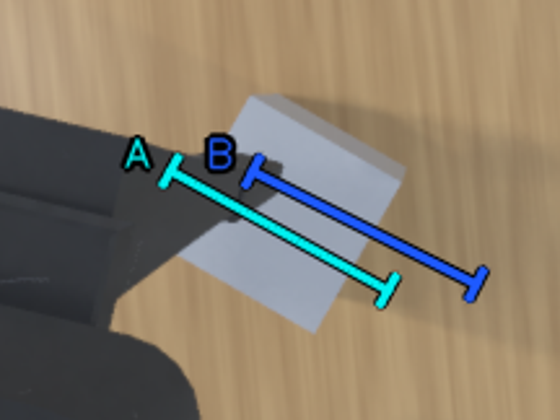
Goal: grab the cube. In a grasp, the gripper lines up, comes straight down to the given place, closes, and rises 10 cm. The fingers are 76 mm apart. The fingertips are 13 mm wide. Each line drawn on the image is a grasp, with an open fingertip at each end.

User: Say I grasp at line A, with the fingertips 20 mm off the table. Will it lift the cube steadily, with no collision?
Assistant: Yes.
